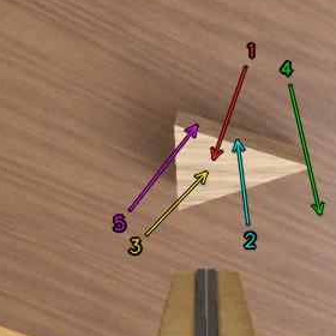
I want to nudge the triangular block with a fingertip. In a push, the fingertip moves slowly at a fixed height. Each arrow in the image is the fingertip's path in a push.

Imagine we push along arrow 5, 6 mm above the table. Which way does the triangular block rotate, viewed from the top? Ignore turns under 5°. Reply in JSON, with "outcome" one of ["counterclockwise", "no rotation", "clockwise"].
{"outcome": "clockwise"}
